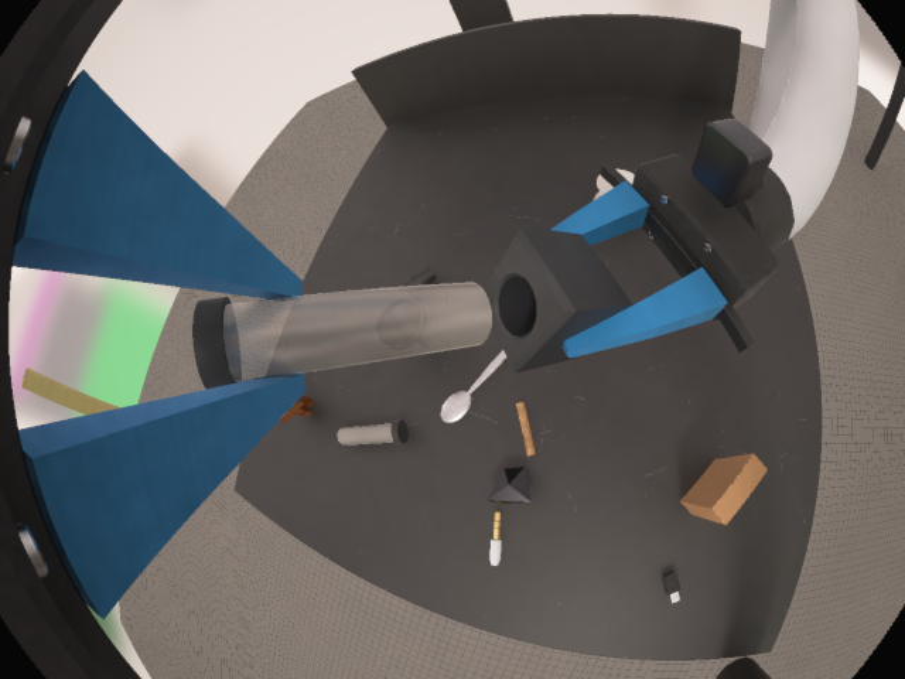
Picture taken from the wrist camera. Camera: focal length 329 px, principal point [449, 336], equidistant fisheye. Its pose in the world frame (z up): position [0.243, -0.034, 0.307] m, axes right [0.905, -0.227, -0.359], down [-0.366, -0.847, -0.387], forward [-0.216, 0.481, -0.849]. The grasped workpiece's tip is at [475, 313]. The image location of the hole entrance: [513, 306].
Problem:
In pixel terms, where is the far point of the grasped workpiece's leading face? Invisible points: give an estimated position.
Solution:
[461, 315]

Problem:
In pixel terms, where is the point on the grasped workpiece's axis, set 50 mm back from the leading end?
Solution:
[328, 330]

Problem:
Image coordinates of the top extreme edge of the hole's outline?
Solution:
[510, 276]

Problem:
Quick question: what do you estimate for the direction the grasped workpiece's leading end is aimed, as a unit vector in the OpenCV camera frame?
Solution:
[0.88, -0.12, 0.45]

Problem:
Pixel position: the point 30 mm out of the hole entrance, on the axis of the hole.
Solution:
[450, 313]

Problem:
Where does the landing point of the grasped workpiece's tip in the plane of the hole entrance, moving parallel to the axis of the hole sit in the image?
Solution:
[531, 308]

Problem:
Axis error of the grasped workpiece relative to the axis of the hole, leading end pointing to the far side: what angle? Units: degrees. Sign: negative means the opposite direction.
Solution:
0

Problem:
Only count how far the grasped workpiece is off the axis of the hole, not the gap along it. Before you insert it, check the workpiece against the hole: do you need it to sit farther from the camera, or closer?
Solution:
Farther

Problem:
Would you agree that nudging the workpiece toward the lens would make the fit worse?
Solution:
Yes

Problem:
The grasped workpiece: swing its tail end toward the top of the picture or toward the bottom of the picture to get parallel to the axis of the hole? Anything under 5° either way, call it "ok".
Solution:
ok

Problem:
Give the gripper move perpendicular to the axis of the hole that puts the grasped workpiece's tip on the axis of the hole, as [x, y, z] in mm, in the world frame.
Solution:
[-6.1, 6.7, -5.7]

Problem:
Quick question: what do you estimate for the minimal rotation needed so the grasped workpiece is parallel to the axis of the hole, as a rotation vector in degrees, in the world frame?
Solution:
[0, 0, 0]
